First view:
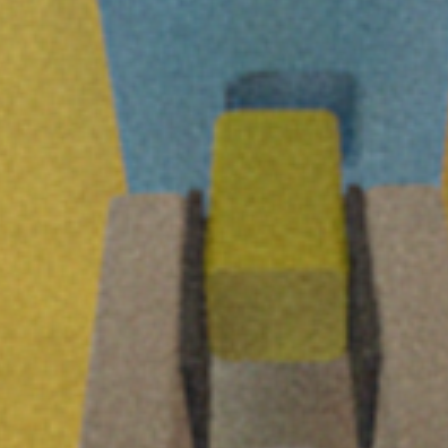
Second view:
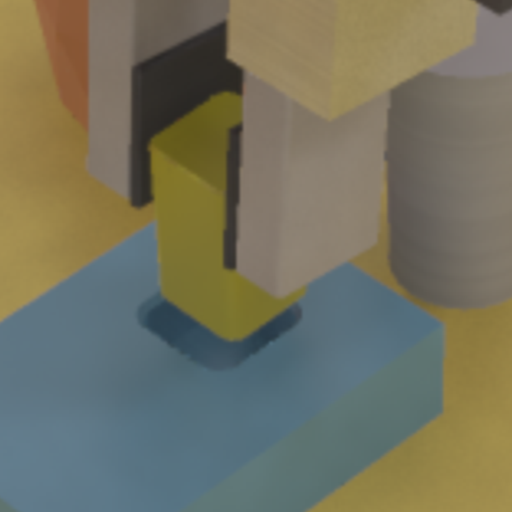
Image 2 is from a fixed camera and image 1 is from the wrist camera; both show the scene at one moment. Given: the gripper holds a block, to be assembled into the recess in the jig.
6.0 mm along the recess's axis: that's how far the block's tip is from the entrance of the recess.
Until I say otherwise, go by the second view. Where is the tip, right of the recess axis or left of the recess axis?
right

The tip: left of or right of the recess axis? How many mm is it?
2 mm right

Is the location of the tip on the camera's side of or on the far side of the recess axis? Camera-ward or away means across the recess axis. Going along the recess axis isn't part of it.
camera's side

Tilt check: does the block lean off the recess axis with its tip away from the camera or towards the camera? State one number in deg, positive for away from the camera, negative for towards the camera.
+2

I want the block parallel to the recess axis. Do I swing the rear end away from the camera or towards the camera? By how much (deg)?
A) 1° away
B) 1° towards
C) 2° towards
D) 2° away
D

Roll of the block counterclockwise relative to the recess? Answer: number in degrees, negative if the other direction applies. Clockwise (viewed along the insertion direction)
0
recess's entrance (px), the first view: (294, 124)
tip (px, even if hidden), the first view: (277, 155)
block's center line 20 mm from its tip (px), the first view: (277, 255)
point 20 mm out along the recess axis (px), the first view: (300, 220)
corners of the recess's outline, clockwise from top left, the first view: (230, 78), (357, 74), (354, 168), (236, 172)
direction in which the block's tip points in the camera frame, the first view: [0.01, -0.58, 0.81]
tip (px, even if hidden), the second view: (234, 290)
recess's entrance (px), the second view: (219, 313)
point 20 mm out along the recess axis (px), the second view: (214, 214)
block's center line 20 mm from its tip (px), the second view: (229, 193)
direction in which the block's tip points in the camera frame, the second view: [-0.02, 0.61, 0.79]
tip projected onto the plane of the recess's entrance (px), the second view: (235, 320)
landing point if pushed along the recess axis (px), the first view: (275, 129)

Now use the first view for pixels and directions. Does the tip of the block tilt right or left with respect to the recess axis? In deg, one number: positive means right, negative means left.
+1
